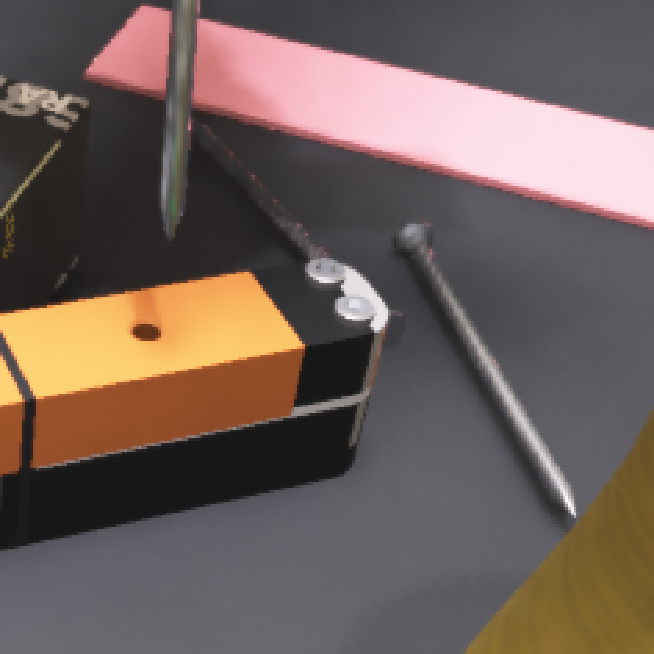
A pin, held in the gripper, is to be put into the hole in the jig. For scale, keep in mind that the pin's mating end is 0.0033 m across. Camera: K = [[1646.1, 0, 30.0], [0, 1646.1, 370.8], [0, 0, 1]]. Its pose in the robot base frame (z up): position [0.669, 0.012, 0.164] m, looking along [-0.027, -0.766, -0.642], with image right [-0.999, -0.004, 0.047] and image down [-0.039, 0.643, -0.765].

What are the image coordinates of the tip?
(169, 240)
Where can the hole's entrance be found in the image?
(146, 329)
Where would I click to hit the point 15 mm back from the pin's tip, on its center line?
(177, 124)
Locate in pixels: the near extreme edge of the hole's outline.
(145, 338)
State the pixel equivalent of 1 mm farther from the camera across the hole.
4.6
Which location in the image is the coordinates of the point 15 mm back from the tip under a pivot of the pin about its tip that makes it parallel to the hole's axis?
(182, 137)
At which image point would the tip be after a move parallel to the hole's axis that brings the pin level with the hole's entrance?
(155, 353)
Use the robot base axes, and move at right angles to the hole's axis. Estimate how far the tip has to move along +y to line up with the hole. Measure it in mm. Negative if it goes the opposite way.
-5.0
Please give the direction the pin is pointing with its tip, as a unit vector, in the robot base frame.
[-0.02, 0.26, -0.97]
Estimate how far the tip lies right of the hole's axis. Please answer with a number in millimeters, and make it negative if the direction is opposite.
1.6
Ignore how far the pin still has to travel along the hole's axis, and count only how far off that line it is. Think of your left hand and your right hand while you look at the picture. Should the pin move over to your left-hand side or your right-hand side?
It should move over to the left-hand side.
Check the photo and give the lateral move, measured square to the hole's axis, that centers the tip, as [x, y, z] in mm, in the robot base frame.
[1.0, -5.0, 0.0]
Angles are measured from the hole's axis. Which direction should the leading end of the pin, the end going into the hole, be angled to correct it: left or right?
left
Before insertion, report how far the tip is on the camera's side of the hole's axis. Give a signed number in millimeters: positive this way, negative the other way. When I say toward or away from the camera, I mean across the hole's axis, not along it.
4.9
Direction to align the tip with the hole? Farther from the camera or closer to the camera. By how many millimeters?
4.9 mm farther
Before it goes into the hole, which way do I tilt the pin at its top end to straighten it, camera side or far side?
Camera side
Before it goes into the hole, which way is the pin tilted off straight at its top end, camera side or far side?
Far side
